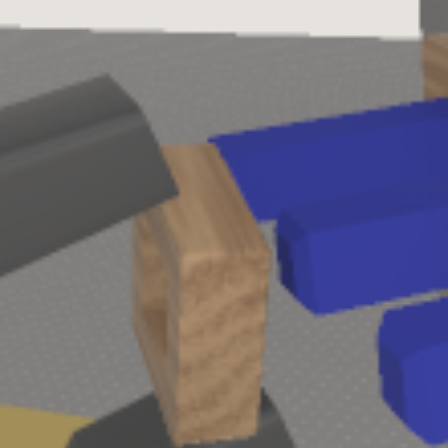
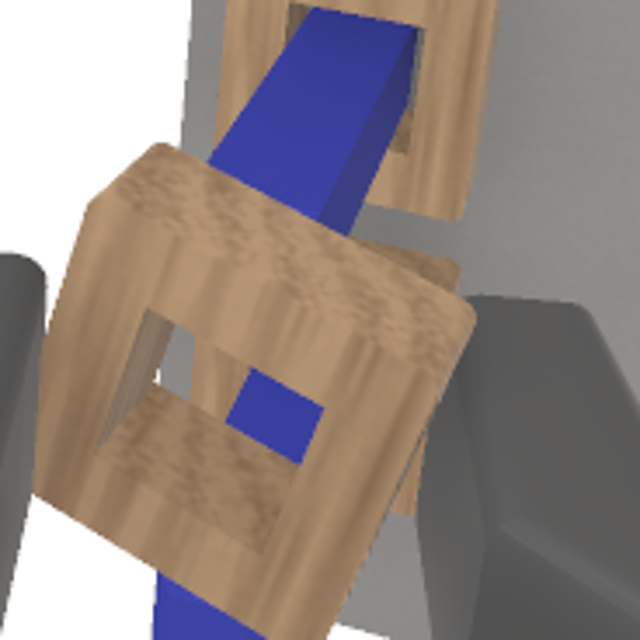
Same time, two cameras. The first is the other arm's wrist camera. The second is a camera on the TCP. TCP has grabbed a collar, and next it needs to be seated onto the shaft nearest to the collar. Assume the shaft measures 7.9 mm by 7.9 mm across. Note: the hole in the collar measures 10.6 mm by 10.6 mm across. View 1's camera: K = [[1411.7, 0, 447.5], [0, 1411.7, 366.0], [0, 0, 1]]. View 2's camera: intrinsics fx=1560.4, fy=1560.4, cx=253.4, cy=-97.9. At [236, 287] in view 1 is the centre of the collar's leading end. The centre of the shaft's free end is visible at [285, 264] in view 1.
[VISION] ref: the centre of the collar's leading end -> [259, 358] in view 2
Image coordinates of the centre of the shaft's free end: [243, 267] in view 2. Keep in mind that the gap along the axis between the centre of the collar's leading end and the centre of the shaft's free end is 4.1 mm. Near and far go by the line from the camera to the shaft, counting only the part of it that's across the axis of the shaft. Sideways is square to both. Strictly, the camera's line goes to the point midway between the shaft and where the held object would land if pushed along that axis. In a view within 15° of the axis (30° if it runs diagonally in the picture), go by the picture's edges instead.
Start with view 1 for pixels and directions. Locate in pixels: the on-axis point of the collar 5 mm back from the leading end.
[182, 292]
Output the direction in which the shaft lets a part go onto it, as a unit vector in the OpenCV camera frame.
[0.92, -0.22, 0.32]
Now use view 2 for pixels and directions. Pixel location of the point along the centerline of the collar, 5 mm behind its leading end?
[223, 406]
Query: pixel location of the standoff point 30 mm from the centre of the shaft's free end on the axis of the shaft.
[41, 629]
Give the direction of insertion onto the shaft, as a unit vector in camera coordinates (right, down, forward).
[0.27, -0.28, 0.92]
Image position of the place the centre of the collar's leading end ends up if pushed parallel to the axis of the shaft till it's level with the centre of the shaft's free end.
[277, 319]
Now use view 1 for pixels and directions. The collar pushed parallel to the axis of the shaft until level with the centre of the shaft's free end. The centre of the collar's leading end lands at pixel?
[279, 278]
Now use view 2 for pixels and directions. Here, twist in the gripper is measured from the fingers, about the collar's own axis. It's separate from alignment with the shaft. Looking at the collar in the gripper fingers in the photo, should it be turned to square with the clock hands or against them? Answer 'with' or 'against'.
against
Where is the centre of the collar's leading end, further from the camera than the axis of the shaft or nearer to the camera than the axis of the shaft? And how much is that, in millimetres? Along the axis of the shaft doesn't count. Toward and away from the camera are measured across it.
Further, 2.0 mm
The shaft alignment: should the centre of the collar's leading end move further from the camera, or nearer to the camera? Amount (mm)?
Nearer, 2.0 mm
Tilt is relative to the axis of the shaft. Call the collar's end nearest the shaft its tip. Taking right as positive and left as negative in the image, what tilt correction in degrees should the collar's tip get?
-7°
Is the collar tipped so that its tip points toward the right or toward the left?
Its tip points toward the right.
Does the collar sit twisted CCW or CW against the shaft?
It sits twisted 13° CW.
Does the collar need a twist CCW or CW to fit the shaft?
It needs a 13° twist CCW.
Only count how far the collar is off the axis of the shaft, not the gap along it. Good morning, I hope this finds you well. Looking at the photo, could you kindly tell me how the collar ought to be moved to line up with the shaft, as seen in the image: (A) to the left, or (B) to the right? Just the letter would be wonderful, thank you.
A
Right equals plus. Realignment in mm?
-3.2 mm
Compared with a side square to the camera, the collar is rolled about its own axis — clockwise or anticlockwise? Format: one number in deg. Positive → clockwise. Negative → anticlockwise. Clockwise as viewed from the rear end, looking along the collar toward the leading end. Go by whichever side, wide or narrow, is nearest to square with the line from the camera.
-12
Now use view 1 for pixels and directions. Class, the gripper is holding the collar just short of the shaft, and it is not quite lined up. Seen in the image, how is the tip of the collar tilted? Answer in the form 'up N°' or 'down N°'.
down 7°
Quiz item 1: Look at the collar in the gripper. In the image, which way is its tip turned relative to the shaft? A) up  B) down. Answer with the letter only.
B
